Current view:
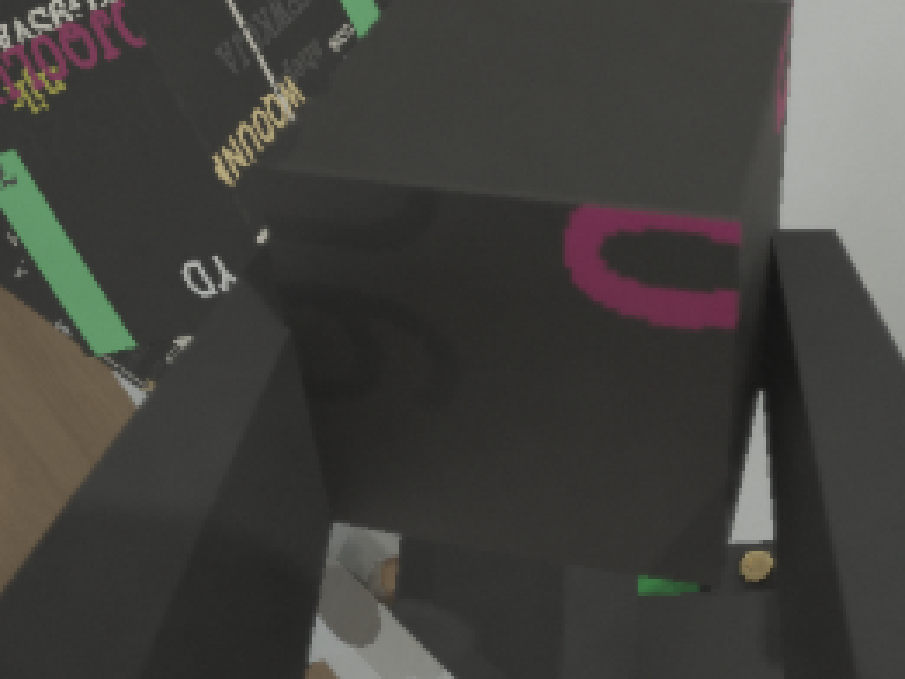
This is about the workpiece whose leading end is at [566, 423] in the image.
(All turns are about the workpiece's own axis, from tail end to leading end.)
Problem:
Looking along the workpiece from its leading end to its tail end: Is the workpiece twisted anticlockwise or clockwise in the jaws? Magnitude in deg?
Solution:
11.4 deg anticlockwise
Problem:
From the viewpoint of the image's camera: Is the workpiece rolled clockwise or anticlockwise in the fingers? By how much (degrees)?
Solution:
11.4 deg clockwise
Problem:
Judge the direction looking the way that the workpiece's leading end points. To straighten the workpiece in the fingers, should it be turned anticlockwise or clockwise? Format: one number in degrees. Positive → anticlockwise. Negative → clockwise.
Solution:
11.4
